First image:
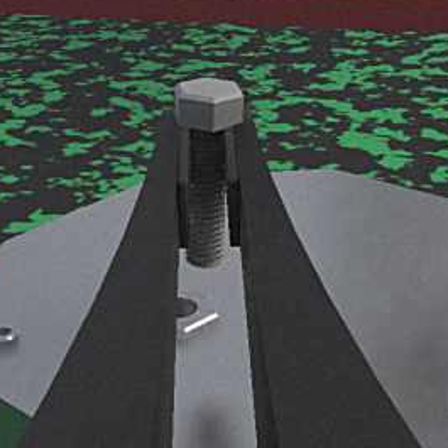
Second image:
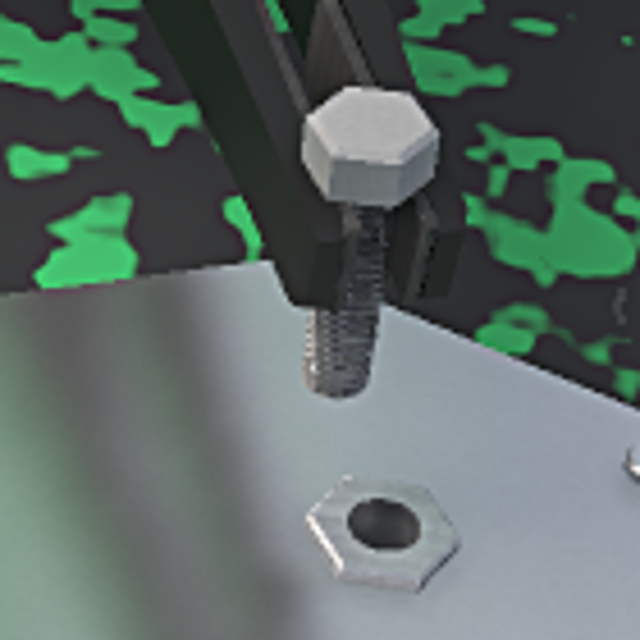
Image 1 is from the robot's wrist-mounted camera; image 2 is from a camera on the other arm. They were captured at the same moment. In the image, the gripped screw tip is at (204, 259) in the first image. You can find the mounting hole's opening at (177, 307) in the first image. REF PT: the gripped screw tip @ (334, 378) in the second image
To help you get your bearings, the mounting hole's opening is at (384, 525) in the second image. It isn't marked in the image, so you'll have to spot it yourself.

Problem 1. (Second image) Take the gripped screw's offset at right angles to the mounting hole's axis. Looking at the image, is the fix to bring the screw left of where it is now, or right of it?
The fix is to bring it right.
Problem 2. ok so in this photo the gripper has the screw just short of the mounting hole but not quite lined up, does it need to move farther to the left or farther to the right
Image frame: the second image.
farther to the right
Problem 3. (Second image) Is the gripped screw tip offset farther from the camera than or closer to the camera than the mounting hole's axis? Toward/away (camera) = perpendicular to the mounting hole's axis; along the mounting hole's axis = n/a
farther
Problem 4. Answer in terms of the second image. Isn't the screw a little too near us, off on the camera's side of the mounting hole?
No
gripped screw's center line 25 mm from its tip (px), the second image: (370, 143)
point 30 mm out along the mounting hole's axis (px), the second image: (452, 263)
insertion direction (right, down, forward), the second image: [-0.04, 0.64, 0.77]
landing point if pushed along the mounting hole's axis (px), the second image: (312, 473)
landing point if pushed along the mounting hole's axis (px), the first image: (206, 330)
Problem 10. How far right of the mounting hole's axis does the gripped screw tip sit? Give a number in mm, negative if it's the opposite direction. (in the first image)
4.4
